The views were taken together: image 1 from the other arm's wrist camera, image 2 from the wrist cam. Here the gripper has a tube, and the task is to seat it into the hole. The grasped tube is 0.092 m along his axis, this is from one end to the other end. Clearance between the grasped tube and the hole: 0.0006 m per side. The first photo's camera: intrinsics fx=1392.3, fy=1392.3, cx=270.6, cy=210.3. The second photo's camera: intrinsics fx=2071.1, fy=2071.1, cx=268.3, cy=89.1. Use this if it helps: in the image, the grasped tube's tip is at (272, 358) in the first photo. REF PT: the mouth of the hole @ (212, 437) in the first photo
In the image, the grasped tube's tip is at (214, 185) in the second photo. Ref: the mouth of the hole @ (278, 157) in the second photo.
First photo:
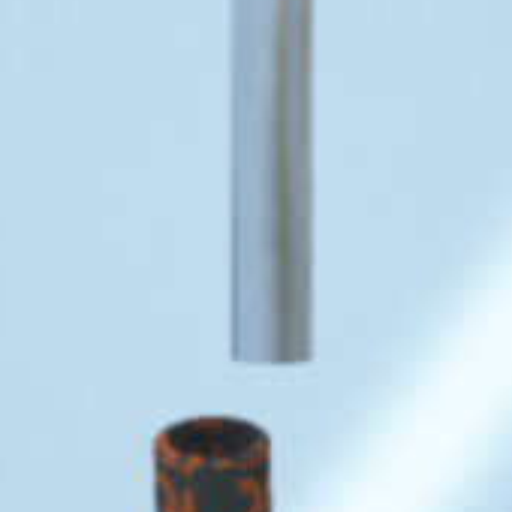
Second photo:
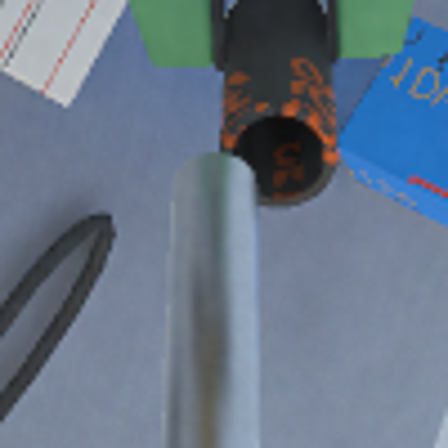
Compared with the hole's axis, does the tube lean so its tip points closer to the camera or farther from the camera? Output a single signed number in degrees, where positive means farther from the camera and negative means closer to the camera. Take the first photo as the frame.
-13.2
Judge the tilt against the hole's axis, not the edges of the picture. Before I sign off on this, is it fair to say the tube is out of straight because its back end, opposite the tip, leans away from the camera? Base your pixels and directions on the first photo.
Yes
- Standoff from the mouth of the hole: 8.8 mm
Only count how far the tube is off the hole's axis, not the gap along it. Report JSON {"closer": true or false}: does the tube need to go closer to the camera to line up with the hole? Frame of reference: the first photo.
{"closer": false}
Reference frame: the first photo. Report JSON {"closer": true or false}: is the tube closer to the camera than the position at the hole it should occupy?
{"closer": true}
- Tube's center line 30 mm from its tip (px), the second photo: (210, 428)
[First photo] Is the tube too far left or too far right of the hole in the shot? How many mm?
Right, 5.8 mm
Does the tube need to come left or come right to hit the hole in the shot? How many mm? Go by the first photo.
Left, 5.8 mm
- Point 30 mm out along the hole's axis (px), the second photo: (280, 319)
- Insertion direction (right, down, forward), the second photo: [0.00, -0.41, 0.91]
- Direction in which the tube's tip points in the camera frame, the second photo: [-0.01, -0.61, 0.79]
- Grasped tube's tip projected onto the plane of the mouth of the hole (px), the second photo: (216, 143)
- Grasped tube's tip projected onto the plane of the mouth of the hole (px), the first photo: (272, 445)
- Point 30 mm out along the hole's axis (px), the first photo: (206, 130)
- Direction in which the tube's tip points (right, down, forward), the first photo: [0.00, 1.00, 0.04]
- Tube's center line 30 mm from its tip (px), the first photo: (272, 34)
